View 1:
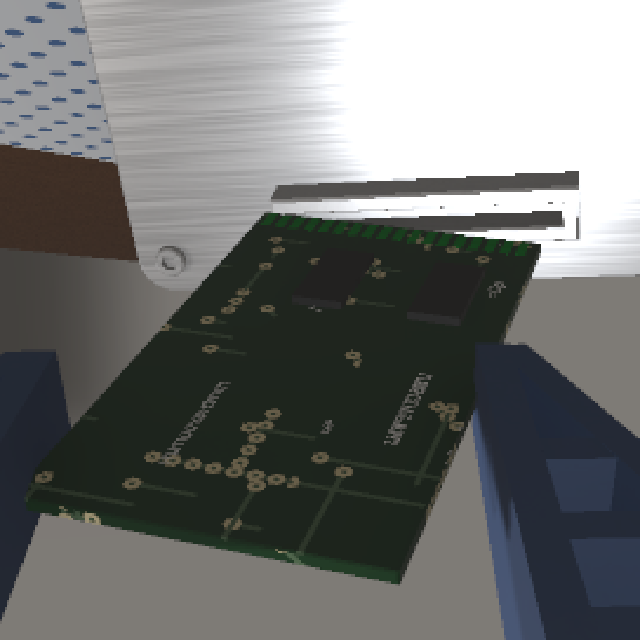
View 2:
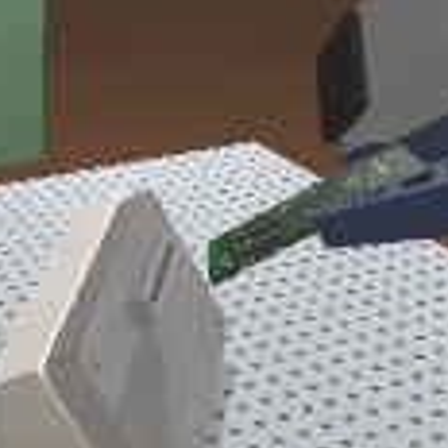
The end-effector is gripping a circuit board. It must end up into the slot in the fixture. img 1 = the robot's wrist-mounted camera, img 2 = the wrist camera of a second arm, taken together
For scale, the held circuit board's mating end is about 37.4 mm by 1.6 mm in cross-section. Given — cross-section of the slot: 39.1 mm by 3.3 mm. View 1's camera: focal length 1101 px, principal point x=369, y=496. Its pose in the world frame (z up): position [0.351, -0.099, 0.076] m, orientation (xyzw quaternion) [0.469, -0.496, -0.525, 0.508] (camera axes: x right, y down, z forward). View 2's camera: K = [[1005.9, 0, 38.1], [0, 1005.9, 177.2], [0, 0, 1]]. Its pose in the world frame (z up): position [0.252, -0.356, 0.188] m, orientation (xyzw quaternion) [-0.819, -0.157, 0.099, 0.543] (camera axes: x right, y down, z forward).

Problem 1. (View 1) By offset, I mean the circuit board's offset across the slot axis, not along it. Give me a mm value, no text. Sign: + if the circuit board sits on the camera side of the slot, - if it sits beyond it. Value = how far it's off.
3.0
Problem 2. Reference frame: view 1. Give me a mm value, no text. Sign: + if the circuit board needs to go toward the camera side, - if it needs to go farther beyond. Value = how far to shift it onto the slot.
-3.0
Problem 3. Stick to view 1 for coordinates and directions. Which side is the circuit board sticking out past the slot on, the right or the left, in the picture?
left
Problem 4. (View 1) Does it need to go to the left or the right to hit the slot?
right
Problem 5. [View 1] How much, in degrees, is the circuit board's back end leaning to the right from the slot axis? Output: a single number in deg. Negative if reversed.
-9
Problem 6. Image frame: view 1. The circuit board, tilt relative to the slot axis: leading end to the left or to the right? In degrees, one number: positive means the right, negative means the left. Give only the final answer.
9
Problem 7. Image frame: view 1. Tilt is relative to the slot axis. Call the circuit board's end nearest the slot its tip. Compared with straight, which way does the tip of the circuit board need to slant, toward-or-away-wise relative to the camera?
Away from the camera
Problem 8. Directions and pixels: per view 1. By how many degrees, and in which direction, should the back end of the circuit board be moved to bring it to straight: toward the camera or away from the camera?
5°, toward the camera
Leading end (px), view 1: x=399, y=232
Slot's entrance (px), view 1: x=423, y=220
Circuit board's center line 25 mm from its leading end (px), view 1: x=337, y=326
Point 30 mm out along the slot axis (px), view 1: x=400, y=316
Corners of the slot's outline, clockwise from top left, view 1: x=287, y=215, x=563, y=203, x=562, y=226, x=290, y=237
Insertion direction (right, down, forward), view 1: [0.13, -0.59, 0.80]
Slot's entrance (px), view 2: x=163, y=271
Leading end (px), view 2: x=209, y=263
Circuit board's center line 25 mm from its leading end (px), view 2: x=287, y=221
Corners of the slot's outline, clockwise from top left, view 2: x=169, y=238, x=175, y=246, x=156, y=308, x=150, y=299
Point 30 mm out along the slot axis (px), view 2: x=257, y=233
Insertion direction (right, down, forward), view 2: [-0.83, 0.40, 0.40]
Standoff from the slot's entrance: 13.0 mm
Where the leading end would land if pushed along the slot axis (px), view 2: x=170, y=279
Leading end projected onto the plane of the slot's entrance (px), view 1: x=409, y=196
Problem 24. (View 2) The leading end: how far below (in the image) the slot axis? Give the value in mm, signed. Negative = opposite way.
2.8
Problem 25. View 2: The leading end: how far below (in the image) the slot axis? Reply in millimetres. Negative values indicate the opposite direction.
2.8
